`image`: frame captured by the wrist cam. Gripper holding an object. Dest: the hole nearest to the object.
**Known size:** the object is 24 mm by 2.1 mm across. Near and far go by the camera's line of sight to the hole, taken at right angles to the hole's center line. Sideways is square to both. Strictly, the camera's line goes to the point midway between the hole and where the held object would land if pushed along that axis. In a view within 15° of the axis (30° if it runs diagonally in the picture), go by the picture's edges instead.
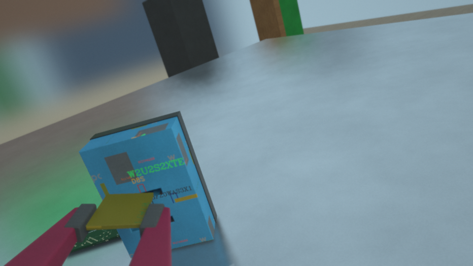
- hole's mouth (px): (139, 197)
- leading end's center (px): (130, 195)
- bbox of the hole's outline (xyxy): [116, 188, 162, 205]
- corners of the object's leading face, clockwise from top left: (106, 194), (153, 192), (153, 196), (107, 197)
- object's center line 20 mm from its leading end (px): (121, 213)
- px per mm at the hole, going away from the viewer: 1.5
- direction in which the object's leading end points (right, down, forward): [-0.08, -0.26, 0.96]
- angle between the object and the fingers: 7°
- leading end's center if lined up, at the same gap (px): (135, 205)
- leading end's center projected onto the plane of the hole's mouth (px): (134, 187)
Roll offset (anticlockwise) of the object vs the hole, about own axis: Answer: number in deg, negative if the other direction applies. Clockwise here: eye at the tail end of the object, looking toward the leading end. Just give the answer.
-16
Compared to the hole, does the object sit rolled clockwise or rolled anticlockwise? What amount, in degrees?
clockwise, 16°
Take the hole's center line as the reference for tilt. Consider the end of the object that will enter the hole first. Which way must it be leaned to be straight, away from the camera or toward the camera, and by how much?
Toward the camera, 7°
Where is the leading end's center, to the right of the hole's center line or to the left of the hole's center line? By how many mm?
left, 5 mm
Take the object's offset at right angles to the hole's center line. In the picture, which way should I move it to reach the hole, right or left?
right
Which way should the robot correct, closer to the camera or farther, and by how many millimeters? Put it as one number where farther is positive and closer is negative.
+4 mm
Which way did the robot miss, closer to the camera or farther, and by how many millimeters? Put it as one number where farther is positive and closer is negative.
-4 mm
